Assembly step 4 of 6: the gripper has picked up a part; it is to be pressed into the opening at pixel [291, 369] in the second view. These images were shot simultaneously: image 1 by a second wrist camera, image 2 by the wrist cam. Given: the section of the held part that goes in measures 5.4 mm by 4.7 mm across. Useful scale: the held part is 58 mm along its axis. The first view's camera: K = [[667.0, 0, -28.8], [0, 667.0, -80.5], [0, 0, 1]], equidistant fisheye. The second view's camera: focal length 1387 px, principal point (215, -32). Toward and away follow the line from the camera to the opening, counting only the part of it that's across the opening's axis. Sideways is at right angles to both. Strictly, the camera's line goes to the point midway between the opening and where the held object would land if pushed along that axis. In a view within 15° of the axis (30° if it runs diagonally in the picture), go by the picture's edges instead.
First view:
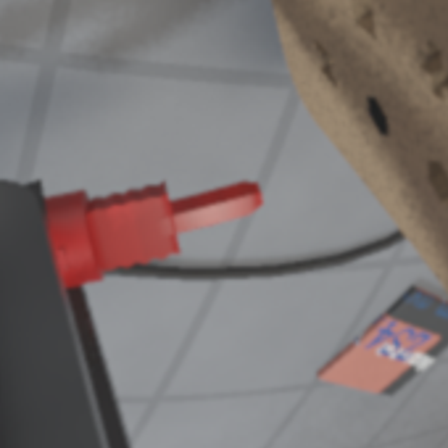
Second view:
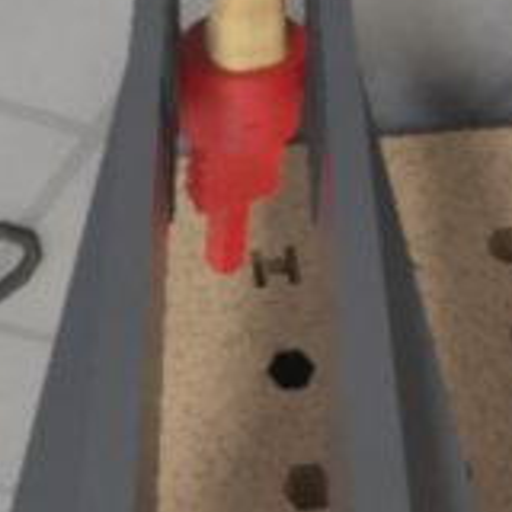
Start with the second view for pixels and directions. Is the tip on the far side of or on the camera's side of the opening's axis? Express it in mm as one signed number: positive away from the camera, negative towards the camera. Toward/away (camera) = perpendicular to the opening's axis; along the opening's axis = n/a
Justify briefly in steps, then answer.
The second view: tip at (223, 264), opening at (291, 369)
The first view: tip at (260, 193), opening at (377, 116)
Let g be the gap along the axis, d the offset away from the second view's camera, and s the offset to the right in the second view
s ≈ -8.3 mm
In the second view it looks 11.4 mm out along the axis: 0.52 g + 0.85 d + 0.04 s = 11.4
In the first view it looks 18.8 mm out along the axis: 0.94 g + 0.21 d - 0.25 s = 18.8
Solving: g = 17.0 mm, d = 3.4 mm
Answer: 3.4
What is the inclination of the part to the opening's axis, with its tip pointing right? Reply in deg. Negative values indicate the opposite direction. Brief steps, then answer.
Tip at (223, 264)
30 mm back along its center line: (242, 70)
If it were straight, that would be at (221, 93)
The difference has a component of 20.2 px right
At about 9.58 px/mm, that's 20.2 / 9.58 = 2.1 mm
Its rear end leans asin(2.1 / 30) = 4° that way, so its tip points left
Answer: -4
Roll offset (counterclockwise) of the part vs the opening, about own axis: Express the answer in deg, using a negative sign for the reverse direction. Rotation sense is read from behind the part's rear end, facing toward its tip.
17
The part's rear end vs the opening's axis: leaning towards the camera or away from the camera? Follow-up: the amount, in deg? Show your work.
If it were straight, the part would be seen about 35° from end-on
It's seen about 42° from end-on
Its rear end leans 42 - 35 = 7° away from the camera, so its tip points towards the camera
Answer: Away, 7°
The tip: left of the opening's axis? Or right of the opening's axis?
Left
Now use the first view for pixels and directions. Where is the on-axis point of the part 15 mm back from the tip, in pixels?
(154, 221)
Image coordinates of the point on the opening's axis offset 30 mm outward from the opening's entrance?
(164, 213)
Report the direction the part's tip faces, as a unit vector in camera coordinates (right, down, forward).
[0.94, -0.27, -0.19]
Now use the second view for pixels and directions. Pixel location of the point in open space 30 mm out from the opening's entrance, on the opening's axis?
(297, 222)
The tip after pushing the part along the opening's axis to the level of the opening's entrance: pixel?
(225, 343)
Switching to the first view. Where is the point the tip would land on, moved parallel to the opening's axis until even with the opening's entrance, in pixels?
(367, 142)
